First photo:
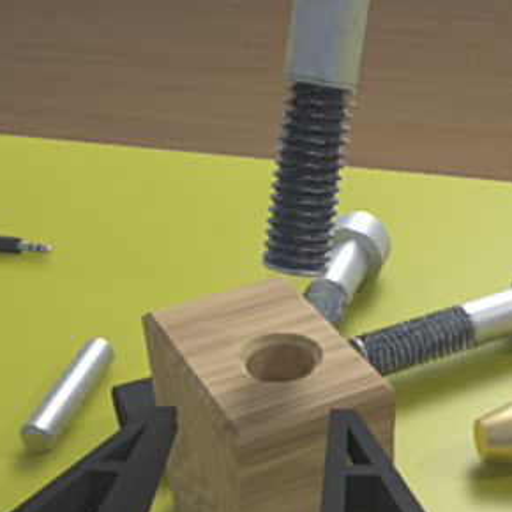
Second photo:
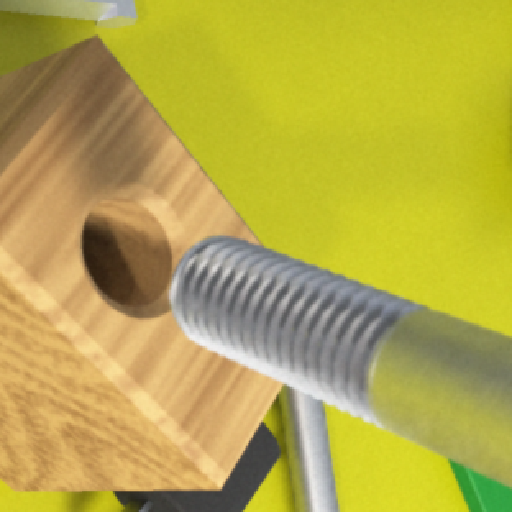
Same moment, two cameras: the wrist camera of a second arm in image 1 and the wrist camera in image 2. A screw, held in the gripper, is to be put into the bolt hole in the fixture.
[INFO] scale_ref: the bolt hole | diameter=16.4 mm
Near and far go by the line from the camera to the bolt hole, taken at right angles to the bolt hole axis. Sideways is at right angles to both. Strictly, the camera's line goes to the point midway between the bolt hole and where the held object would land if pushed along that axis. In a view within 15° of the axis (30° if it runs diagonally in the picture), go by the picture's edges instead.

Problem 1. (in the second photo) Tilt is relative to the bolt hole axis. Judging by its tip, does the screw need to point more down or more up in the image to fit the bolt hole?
down
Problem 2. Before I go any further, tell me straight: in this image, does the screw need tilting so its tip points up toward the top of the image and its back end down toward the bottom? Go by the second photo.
No
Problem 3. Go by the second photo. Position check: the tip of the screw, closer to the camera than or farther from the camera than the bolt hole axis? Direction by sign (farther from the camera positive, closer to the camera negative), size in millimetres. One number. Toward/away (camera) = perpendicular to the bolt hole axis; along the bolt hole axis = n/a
-3.4
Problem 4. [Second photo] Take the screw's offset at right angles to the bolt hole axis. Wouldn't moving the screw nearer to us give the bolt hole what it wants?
No
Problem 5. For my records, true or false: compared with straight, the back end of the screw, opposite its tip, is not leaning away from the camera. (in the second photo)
True
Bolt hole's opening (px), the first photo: (279, 356)
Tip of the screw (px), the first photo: (294, 269)
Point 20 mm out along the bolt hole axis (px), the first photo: (274, 281)
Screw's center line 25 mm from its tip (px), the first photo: (310, 156)
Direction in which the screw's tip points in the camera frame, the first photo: [-0.15, 0.92, 0.36]
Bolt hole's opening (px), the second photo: (136, 251)
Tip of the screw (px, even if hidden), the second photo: (214, 289)
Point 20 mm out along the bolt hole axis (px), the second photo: (223, 231)
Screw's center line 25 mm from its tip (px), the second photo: (331, 337)
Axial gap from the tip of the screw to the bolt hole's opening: 19.0 mm
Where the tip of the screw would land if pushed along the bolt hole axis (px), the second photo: (132, 304)
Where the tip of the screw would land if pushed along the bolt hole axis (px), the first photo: (298, 339)
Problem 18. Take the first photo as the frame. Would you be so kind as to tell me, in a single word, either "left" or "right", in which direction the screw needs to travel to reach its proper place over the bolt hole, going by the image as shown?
left
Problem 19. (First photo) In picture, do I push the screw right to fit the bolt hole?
No
